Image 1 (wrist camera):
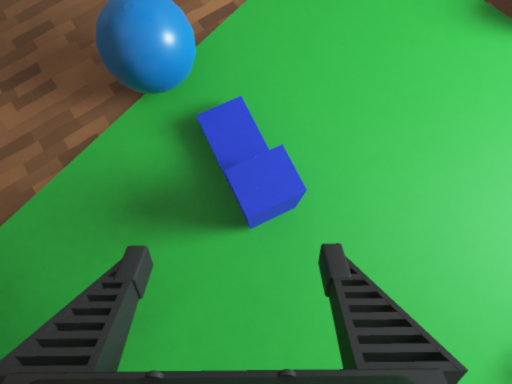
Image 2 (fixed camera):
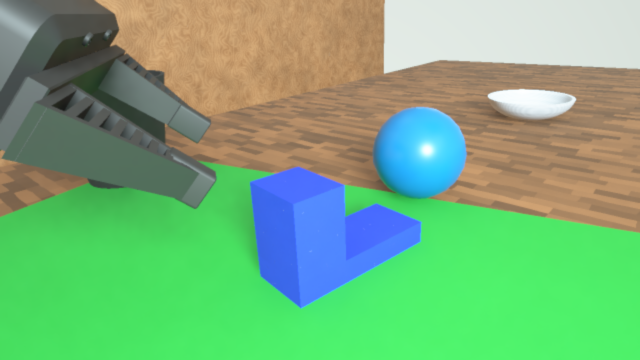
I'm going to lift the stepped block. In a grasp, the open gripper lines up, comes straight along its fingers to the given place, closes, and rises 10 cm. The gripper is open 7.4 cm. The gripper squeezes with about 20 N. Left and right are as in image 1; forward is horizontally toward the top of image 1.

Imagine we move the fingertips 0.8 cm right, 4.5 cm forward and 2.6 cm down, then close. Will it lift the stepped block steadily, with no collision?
Yes.
